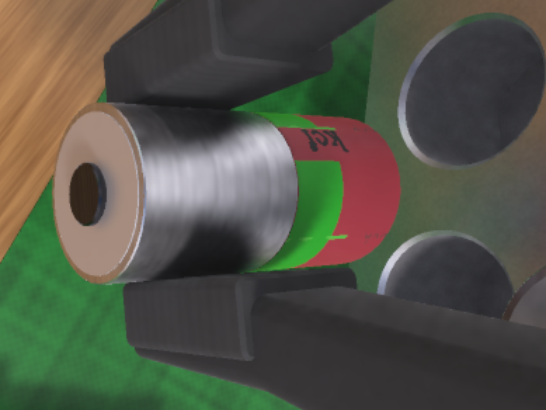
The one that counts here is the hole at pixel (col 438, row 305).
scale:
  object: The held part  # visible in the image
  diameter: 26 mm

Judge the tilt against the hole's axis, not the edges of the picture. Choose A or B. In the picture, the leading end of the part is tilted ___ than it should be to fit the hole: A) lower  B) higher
B

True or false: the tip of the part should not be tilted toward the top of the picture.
True

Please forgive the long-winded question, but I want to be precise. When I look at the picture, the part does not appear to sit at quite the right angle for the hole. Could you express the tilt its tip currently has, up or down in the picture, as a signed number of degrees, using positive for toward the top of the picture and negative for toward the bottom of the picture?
+6°

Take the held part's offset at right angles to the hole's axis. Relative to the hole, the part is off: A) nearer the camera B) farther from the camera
B

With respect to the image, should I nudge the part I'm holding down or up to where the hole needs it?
down

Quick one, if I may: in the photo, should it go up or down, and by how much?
Down, 19 mm

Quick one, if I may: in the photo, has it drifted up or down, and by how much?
Up, 19 mm

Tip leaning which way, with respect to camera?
Away from the camera.

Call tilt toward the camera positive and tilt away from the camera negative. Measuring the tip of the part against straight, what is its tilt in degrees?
-8°
